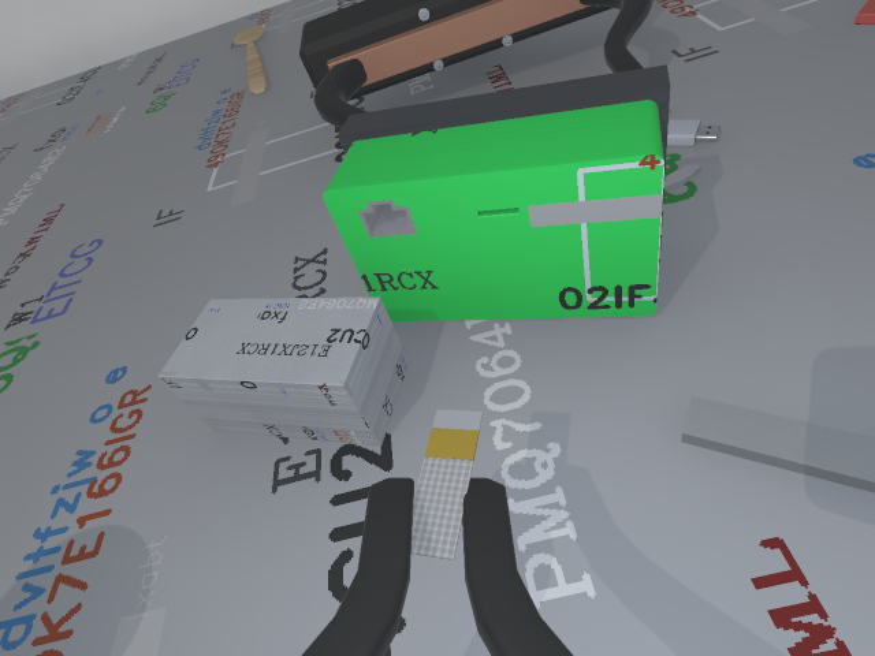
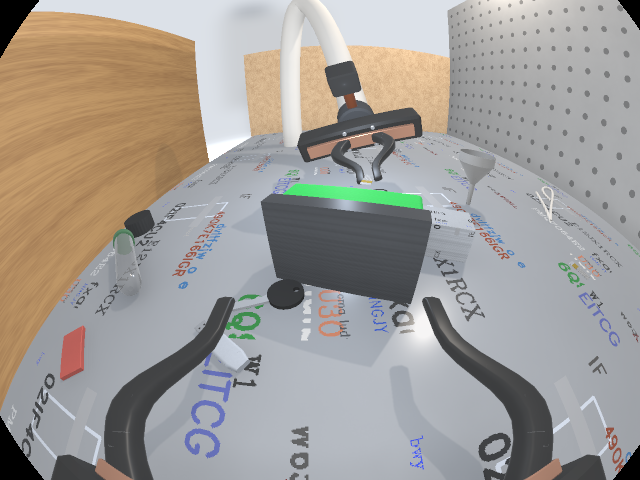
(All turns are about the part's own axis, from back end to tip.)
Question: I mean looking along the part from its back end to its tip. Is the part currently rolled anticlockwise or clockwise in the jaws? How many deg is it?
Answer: 16 degrees anticlockwise

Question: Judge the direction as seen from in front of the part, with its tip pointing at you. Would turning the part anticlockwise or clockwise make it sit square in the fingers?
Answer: Anticlockwise
